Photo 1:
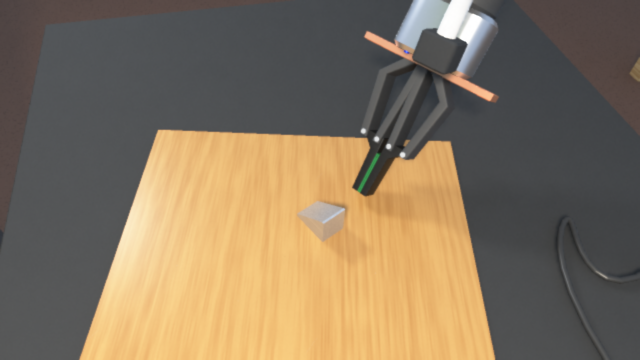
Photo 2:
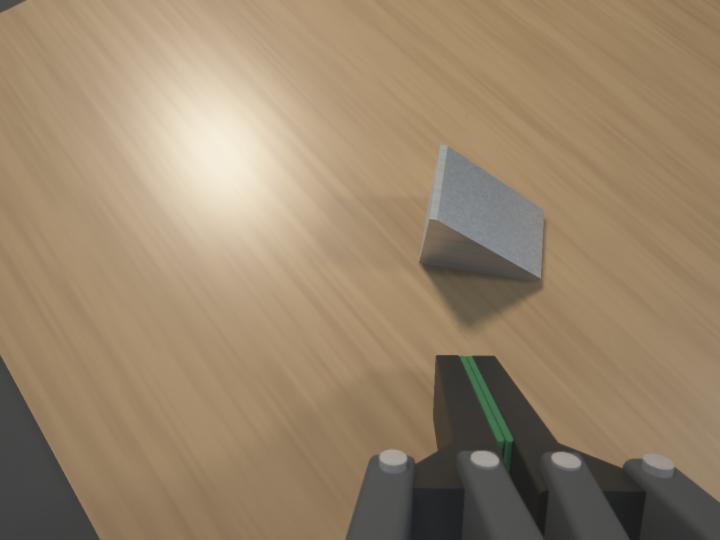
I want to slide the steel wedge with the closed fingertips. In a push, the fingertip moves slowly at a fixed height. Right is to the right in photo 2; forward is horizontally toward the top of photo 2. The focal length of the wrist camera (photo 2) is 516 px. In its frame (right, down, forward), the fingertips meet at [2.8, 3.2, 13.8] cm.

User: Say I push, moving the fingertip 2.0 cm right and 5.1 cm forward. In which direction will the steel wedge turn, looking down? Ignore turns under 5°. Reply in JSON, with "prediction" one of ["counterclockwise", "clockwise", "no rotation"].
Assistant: {"prediction": "counterclockwise"}

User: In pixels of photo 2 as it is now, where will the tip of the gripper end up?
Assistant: [516, 219]

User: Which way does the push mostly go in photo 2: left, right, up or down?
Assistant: up

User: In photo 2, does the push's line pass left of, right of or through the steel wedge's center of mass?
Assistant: Right of it

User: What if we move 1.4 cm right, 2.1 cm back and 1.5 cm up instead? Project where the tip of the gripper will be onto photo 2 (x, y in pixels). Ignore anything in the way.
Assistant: [545, 471]

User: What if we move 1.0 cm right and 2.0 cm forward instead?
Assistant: [492, 318]

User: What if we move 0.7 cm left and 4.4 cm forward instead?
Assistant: [428, 241]

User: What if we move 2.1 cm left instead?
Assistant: [385, 388]
